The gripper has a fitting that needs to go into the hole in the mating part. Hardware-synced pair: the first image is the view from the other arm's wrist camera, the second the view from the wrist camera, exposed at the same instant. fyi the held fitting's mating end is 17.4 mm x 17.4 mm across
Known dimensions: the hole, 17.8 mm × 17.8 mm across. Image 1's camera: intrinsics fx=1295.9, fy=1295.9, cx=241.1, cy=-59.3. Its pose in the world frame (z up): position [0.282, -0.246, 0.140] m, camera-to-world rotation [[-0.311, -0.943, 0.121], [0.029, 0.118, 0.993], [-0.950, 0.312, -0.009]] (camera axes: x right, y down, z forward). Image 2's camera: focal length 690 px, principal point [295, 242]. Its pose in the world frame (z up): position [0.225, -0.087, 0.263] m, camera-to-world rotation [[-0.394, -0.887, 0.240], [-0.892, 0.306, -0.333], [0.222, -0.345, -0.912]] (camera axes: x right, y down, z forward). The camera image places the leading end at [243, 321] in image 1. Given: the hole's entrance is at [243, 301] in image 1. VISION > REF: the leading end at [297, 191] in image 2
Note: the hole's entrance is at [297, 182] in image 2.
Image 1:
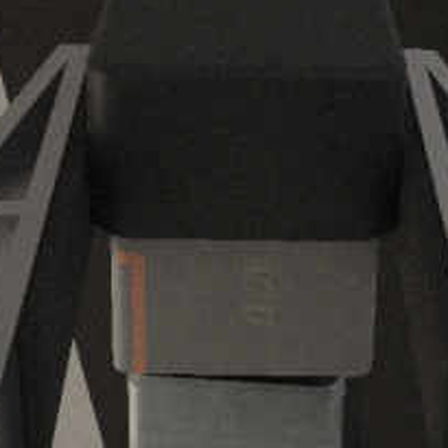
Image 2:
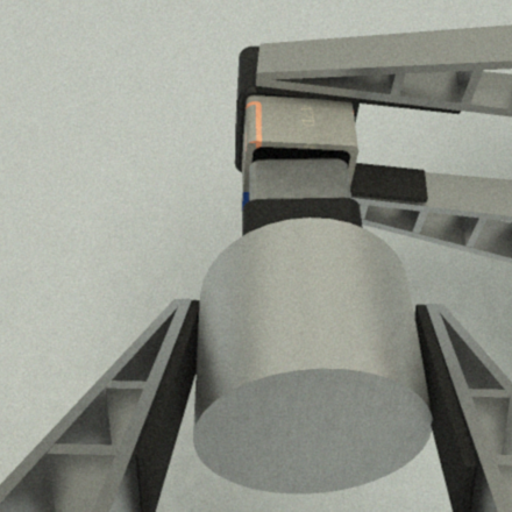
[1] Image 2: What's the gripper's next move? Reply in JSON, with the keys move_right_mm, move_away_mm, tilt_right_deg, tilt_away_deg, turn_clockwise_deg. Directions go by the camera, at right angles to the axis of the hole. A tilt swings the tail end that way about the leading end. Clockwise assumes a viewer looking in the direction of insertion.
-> {"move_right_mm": 0.2, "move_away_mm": 0.0, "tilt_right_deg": 0, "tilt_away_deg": 0, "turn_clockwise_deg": 5}
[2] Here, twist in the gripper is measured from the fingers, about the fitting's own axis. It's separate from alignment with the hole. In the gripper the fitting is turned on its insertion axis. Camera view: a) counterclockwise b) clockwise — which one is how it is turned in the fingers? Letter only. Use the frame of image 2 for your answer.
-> b
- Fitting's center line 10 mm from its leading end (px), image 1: [242, 420]
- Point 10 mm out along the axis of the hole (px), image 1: [242, 401]
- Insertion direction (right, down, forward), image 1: [0.01, -0.95, -0.30]
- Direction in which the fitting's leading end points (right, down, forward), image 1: [0.01, -0.95, -0.30]
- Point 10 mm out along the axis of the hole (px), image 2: [300, 223]
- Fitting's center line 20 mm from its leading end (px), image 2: [302, 278]
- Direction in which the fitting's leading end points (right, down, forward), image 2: [-0.04, -0.78, 0.62]
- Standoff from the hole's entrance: 0.21 cm
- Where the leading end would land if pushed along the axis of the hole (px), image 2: [296, 182]
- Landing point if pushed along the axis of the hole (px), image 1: [243, 299]
